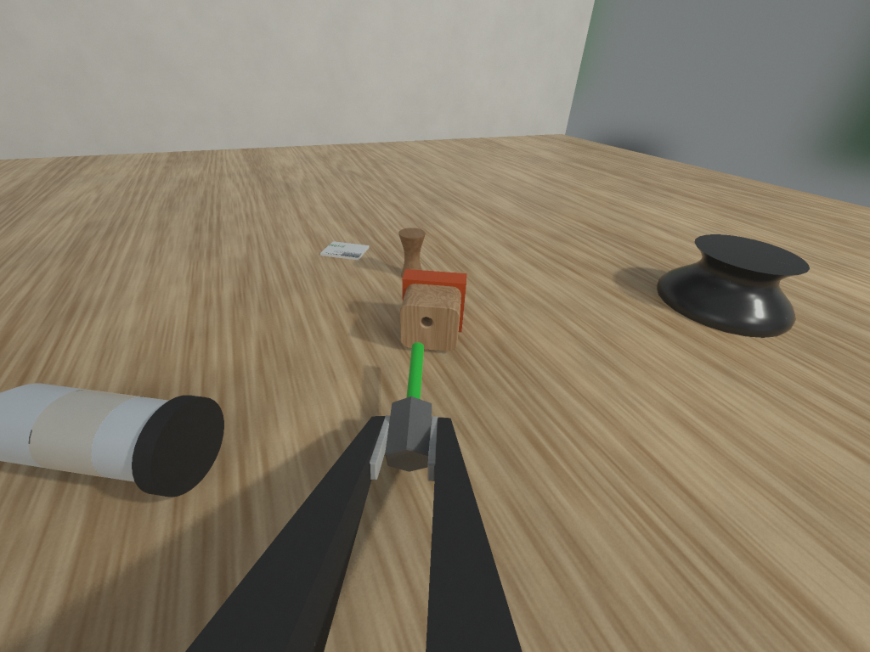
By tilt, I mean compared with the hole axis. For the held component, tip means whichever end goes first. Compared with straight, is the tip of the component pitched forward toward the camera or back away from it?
The tip is pitched forward toward the camera.
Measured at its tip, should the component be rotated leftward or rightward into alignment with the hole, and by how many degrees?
Rightward, 5°
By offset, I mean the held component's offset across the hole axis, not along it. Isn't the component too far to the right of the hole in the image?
No
